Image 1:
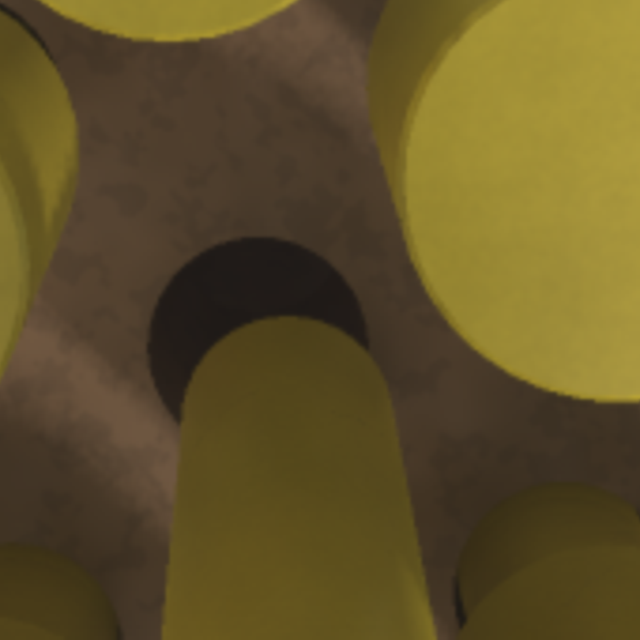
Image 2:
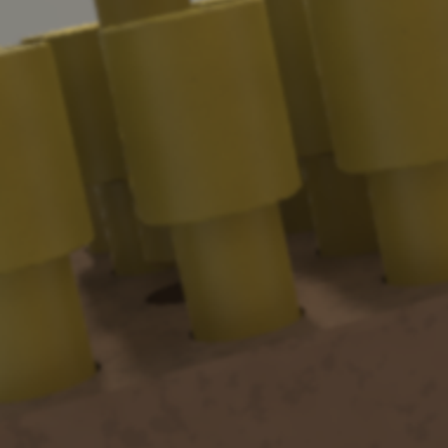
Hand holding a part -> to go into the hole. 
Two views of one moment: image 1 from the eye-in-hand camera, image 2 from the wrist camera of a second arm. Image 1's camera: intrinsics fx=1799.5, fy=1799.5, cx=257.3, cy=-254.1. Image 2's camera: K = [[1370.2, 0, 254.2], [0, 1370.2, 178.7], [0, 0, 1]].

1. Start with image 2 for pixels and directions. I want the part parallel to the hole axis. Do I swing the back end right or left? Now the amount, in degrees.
left, 1 deg
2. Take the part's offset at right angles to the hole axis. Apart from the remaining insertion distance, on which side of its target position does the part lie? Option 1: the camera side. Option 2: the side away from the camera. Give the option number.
2
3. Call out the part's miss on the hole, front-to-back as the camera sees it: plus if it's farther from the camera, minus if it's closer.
+5.0 mm
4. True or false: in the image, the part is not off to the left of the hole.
True
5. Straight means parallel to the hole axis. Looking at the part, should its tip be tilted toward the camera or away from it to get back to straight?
away
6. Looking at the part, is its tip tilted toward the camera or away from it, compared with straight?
toward
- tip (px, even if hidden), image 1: (287, 413)
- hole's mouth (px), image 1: (257, 347)
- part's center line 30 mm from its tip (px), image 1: (294, 576)
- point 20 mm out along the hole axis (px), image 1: (257, 426)
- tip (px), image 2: (192, 258)
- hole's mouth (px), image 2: (195, 288)
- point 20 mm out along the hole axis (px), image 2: (174, 193)
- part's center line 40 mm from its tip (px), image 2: (155, 66)
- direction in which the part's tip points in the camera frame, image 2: [0.18, 0.98, 0.11]
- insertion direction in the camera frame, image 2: [0.20, 0.97, 0.15]
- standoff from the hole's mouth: 5.4 mm
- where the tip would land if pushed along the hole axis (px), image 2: (197, 282)
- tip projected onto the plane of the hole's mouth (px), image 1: (286, 392)
